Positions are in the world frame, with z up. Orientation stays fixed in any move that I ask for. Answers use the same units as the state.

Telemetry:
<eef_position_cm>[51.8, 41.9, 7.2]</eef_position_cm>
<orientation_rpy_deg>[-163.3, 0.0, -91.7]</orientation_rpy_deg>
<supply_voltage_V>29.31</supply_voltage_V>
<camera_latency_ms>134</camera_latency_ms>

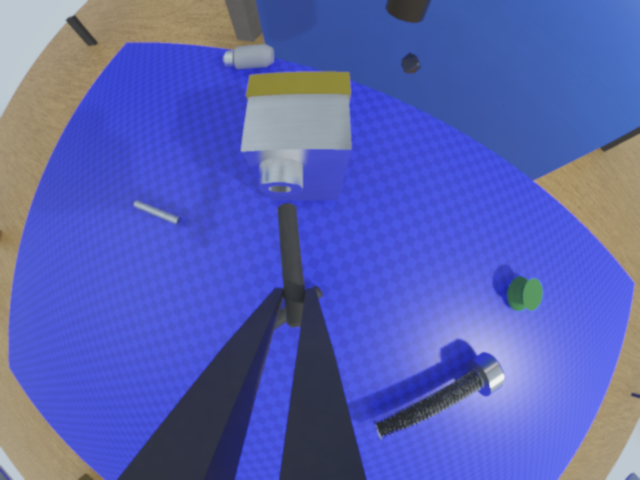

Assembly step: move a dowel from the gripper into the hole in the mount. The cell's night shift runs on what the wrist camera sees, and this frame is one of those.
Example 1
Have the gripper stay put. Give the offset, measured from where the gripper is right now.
[0.0, 0.0, 0.0]
